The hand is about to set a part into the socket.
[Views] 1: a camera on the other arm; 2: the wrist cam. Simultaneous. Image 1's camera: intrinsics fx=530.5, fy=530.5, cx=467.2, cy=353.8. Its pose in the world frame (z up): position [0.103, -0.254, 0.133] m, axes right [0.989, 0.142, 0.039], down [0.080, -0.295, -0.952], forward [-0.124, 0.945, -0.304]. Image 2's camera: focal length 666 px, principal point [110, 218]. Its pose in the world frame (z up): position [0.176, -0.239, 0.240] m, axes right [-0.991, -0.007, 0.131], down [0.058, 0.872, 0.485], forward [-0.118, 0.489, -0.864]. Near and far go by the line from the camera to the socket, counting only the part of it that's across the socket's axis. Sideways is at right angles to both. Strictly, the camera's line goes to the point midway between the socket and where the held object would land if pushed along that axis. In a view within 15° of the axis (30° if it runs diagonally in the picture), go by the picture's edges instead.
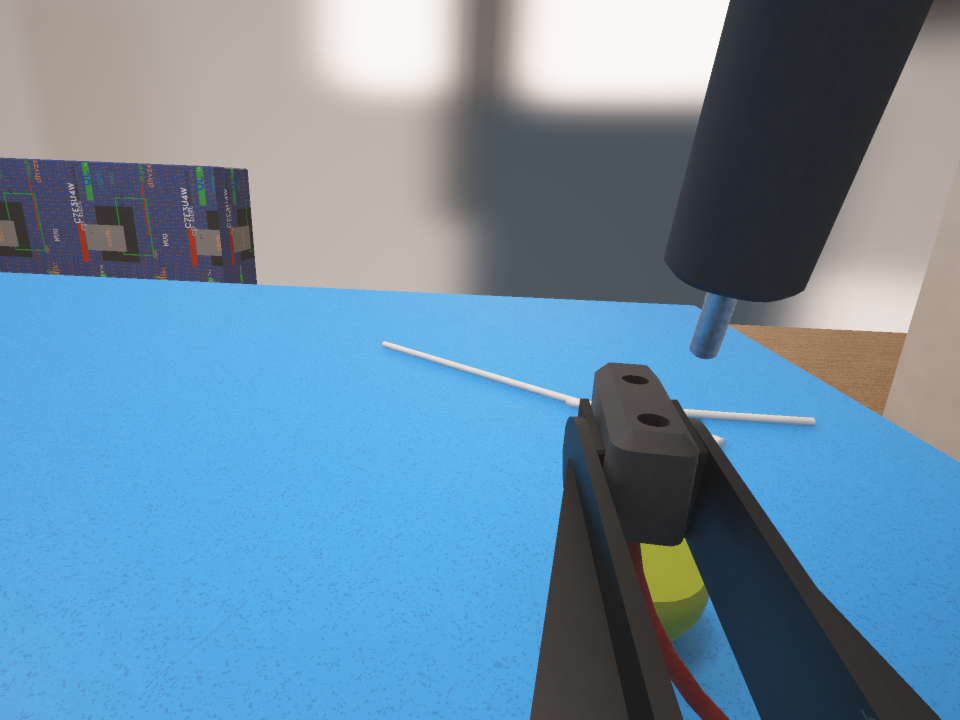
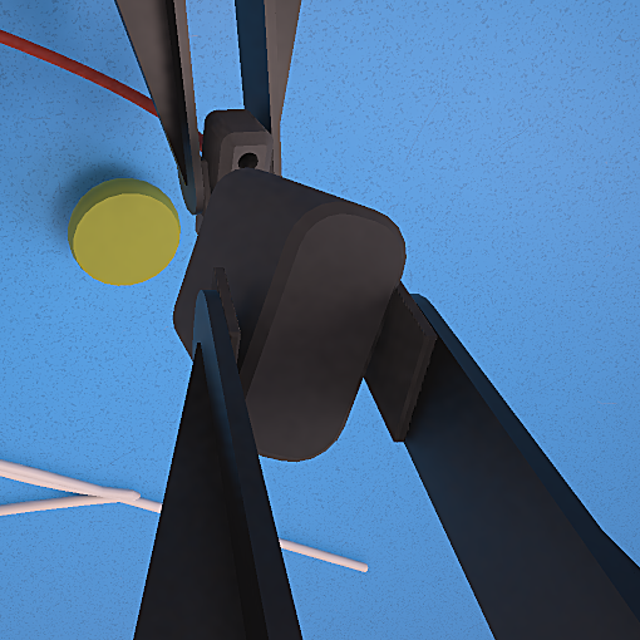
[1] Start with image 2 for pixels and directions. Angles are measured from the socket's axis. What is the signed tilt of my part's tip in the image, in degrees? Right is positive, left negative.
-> -8.0°
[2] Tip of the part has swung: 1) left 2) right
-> 1
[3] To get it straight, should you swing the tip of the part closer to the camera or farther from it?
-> closer
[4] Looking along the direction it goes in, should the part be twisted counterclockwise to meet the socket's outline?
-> Yes.
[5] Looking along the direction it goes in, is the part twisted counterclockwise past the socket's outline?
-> No.
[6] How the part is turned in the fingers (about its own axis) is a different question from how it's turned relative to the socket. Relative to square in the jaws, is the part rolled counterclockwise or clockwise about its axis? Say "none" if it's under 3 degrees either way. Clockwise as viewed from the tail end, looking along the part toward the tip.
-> clockwise
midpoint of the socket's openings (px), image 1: [643, 397]
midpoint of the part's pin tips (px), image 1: [710, 325]
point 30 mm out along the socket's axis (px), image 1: [668, 223]
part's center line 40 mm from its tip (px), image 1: [796, 71]
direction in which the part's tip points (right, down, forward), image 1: [-0.02, 0.81, 0.59]
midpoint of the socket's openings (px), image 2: [243, 197]
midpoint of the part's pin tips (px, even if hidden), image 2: [213, 245]
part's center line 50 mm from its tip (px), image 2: [292, 314]
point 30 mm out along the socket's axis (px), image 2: [288, 262]
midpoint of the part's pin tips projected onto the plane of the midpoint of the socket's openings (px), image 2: [200, 219]
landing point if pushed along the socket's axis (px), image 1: [698, 391]
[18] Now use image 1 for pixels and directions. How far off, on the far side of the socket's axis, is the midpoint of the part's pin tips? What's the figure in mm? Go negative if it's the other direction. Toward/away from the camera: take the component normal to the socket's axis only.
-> 8
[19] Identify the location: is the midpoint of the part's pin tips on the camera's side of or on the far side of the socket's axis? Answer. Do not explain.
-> far side
